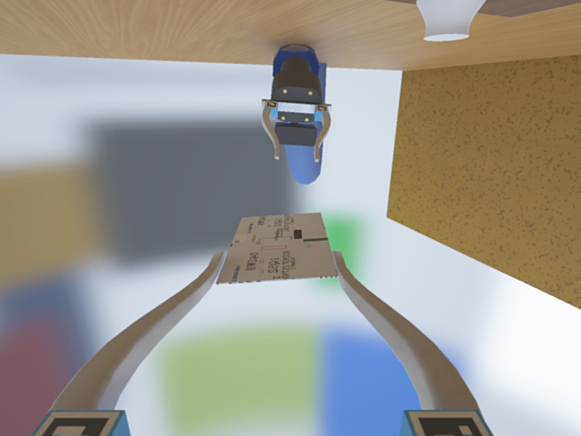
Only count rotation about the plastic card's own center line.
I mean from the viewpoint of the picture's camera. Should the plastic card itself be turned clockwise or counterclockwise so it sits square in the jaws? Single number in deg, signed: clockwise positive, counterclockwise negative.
+4
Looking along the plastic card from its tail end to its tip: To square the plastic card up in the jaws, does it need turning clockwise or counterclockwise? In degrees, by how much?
clockwise, 4 deg
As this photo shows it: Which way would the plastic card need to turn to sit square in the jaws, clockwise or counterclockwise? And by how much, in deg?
clockwise, 4 deg
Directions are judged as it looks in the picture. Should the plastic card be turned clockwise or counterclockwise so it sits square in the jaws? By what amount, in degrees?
clockwise, 4 deg
